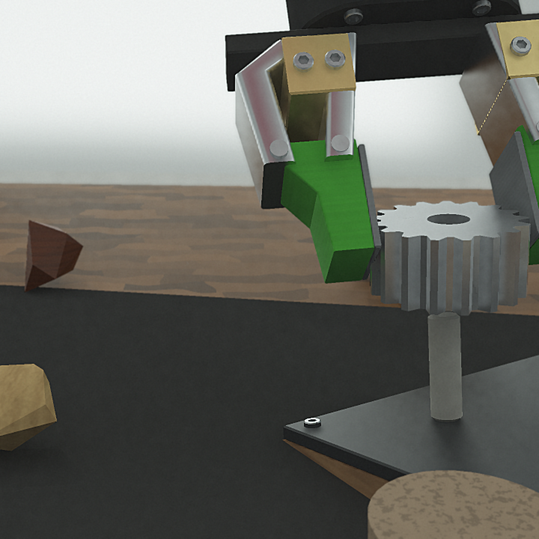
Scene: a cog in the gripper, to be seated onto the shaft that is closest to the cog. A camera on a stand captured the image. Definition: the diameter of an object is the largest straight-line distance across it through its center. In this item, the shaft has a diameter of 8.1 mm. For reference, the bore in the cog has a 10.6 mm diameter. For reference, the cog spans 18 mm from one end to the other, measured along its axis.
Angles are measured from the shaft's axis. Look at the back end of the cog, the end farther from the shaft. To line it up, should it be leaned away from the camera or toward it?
Away
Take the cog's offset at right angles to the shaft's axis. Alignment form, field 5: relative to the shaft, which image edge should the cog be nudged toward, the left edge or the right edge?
Left edge
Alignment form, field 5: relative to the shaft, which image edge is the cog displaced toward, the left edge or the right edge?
Right edge
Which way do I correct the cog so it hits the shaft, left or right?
left
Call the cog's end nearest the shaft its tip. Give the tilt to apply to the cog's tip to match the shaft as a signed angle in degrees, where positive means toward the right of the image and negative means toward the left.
+3°
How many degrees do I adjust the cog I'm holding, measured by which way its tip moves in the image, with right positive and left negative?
3°
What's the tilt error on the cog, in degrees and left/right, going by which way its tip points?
3° left
